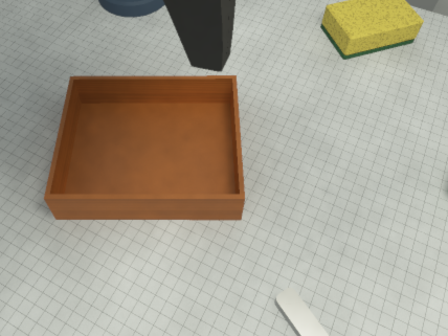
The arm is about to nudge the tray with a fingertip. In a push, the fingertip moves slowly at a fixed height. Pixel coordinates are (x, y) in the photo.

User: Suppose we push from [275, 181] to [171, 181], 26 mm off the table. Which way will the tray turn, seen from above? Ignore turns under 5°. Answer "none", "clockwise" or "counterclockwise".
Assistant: clockwise
